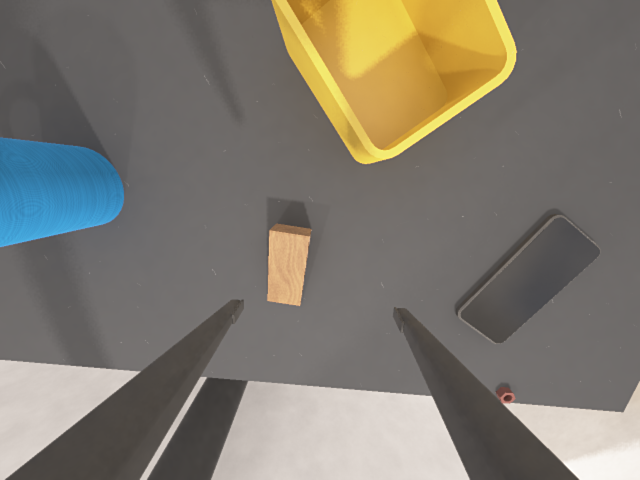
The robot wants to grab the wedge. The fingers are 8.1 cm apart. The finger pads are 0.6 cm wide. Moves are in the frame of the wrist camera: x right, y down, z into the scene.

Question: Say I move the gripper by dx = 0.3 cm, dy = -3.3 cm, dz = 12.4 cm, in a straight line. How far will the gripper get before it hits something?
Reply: About 10.3 cm
